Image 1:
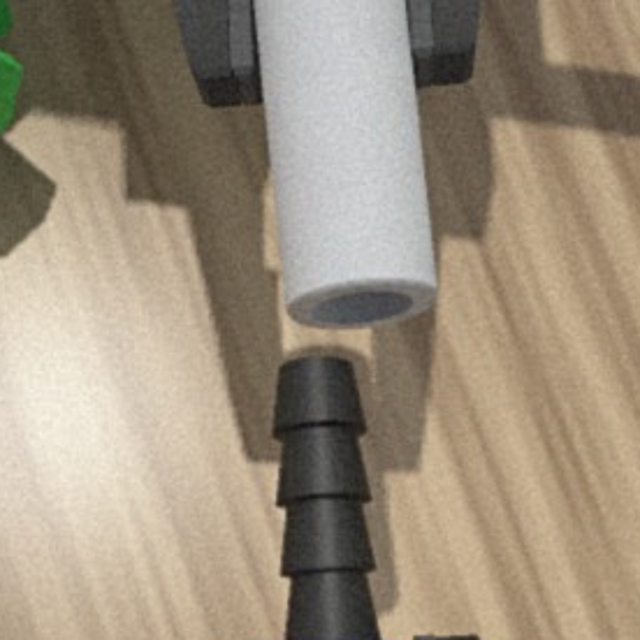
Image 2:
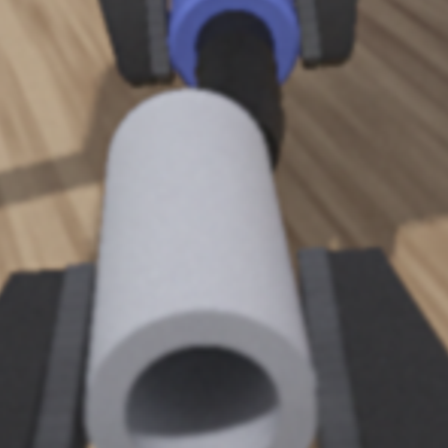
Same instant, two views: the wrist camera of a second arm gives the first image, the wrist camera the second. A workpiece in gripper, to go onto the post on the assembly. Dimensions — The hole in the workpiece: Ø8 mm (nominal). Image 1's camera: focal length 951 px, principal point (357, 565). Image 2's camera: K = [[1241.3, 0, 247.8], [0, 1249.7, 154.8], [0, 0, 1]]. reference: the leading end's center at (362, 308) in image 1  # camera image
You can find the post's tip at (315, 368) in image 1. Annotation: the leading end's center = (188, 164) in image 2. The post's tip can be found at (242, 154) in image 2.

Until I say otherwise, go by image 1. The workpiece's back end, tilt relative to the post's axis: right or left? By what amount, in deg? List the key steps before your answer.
Leading end at (362, 308)
20 mm back along its center line: (335, 58)
If it were straight, that would be at (346, 68)
The difference has a component of 10.6 px left
At about 12.57 px/mm, that's 10.6 / 12.57 = 0.8 mm
Its back end leans asin(0.8 / 20) = 2° that way, so its leading end points right
Final answer: 2° left
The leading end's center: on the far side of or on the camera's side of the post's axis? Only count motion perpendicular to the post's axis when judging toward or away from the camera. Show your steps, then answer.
Image 1: leading end at (362, 308), post at (315, 368)
Image 2: leading end at (188, 164), post at (242, 154)
Let g be the gap along the axis, d the offset away from image 1's camera, and s the offset to the right in image 1
s ≈ 4.0 mm
In image 1 it looks 4.4 mm out along the axis: 0.95 g - 0.31 d + 0.01 s = 4.4
In image 2 it looks 0.4 mm out along the axis: 0.46 g + 0.89 d + 0.05 s = 0.4
Solving: g = 4.0 mm, d = -1.8 mm
Final answer: camera's side
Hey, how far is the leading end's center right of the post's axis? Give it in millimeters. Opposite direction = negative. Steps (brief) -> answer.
Leading end at (362, 308), post at (315, 368)
Gap along the axis ≈ 4.0 mm
Pushed straight on, it lands at (365, 357)
Its miss has a component of 50.7 px right
Scale that way ≈ 12.75 px/mm
Offset = 50.7 / 12.75 = 4.0 mm
Final answer: 4.0
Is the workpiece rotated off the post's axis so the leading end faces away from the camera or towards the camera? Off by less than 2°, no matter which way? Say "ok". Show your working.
Leading end at (362, 308)
20 mm back along its center line: (335, 58)
If it were straight, that would be at (346, 68)
The difference has a component of 12.2 px towards the camera
At about 7.99 px/mm, that's 12.2 / 7.99 = 1.5 mm
Its back end leans asin(1.5 / 20) = 4° that way, so its leading end points away from the camera
Final answer: away
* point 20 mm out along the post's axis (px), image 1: (301, 131)
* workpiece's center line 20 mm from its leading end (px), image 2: (195, 294)
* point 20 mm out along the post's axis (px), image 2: (251, 297)
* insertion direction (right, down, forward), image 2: [-0.04, -0.46, 0.89]
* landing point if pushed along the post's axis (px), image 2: (188, 140)
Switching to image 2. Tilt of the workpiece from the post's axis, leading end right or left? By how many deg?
2° left
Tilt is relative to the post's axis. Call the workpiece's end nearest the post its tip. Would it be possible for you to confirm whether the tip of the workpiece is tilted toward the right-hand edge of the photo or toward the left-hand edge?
It is tilted toward the left-hand edge.
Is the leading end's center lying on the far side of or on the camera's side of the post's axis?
camera's side
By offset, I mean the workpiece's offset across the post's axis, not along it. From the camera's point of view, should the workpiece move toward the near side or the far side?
Toward the far side.
